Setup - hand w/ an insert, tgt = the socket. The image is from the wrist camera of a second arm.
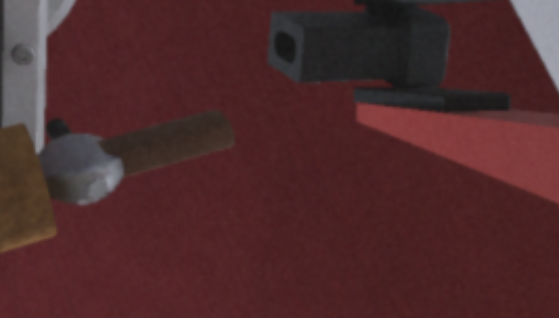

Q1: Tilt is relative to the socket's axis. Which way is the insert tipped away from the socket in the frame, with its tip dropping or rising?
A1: rising
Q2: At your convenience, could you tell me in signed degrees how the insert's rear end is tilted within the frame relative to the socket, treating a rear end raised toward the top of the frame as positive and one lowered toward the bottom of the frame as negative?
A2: -12°
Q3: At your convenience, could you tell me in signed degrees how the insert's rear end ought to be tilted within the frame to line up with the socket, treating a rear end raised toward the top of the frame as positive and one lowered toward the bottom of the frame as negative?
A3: +12°
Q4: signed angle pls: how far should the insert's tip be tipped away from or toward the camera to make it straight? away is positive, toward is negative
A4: +5°
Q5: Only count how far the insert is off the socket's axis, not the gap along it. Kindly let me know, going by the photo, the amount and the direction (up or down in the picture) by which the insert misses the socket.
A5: Down, 10.8 mm
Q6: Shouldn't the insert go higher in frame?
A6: Yes
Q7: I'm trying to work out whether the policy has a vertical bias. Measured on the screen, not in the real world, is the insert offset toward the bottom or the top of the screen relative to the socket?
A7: Bottom
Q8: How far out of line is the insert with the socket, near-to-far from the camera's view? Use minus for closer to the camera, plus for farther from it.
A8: -6.9 mm
